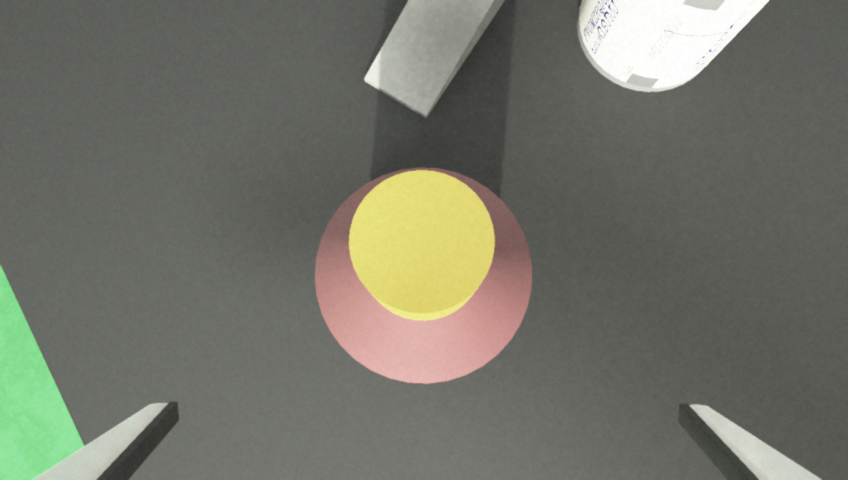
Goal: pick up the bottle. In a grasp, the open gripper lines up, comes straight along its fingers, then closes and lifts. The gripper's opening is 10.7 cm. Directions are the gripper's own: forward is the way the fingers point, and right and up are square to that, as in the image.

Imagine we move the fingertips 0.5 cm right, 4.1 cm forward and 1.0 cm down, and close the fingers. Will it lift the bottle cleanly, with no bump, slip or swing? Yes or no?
No
